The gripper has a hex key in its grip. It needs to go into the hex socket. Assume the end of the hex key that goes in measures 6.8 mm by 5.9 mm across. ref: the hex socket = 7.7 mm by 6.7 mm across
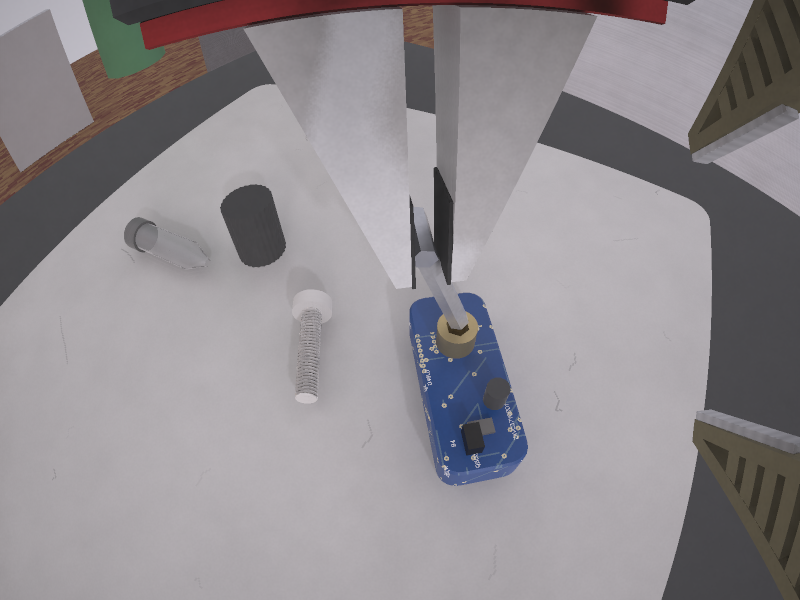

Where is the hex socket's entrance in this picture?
x=457, y=326

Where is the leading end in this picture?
x=459, y=321

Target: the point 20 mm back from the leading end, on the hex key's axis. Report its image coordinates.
x=441, y=287

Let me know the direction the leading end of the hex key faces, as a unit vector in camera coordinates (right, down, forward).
[0.35, 0.53, 0.78]

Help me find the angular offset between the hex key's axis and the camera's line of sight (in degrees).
33

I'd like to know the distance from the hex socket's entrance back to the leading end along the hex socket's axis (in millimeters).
1.0

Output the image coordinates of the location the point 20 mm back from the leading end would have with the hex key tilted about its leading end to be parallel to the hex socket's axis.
x=465, y=281

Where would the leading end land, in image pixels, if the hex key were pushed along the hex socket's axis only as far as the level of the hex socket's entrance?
x=458, y=323

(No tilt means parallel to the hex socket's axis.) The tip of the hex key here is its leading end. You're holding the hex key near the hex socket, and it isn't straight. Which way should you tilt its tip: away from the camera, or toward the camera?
toward

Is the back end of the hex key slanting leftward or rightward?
It slants leftward.

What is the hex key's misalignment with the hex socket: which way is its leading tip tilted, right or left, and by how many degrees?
Right, 18 degrees

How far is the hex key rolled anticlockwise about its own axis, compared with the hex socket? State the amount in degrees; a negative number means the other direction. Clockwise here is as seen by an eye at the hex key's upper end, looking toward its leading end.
-1

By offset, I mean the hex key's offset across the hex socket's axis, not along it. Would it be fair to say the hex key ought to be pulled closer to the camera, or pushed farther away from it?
pulled

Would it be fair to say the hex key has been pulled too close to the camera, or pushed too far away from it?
pushed
